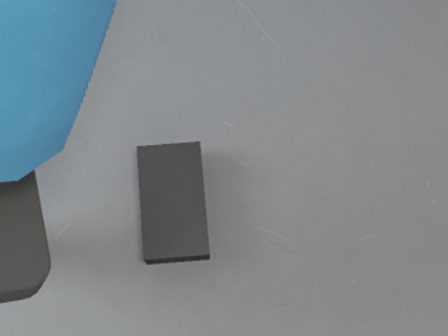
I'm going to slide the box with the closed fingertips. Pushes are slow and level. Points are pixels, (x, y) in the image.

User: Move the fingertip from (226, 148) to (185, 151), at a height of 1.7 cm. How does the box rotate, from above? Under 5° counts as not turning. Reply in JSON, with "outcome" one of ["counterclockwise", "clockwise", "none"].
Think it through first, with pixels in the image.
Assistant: In the image, it goes mostly left.
The center of mass is at (173, 203).
The push's line passes above the center of mass.
Pushing left, above the center of mass, turns it counterclockwise.
Answer: {"outcome": "counterclockwise"}
